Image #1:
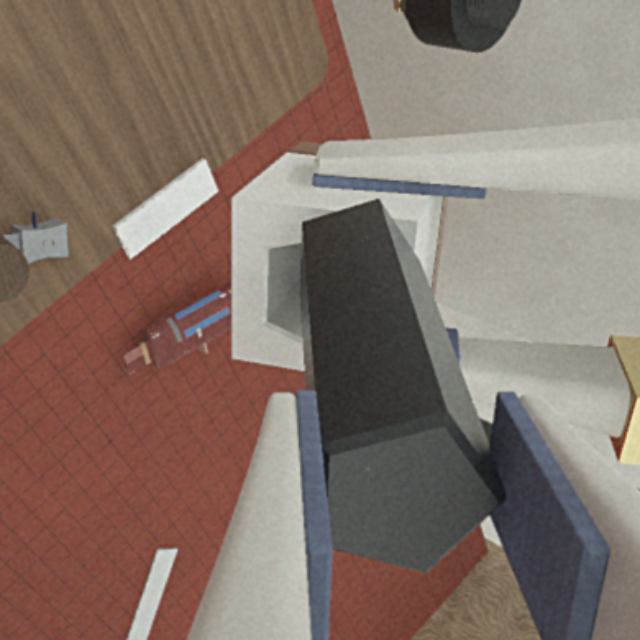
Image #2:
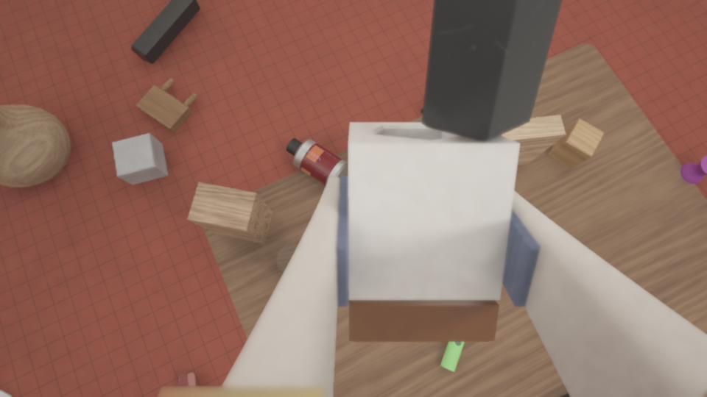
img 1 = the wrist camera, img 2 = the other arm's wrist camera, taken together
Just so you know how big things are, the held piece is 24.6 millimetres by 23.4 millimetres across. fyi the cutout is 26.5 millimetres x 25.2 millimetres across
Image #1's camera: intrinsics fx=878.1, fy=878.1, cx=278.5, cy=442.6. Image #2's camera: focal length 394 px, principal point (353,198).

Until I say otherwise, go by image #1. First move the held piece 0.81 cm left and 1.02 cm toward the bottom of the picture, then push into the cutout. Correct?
No. Tilt the held piece's back end 18 deg left, pivoting on its leading end. Then make that move, and slide it straight in.
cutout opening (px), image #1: (317,295)
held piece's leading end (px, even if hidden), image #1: (353,257)
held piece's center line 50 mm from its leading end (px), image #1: (379,382)
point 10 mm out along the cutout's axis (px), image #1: (304,313)
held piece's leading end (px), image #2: (470,120)
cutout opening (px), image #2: (419,131)
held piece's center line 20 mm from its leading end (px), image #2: (486,30)
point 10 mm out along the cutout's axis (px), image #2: (421,90)
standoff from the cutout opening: 0.36 cm
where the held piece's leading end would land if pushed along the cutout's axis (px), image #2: (468,135)
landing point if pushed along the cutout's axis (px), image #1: (357,251)
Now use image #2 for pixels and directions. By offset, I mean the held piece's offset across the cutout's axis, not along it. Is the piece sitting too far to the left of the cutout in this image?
No
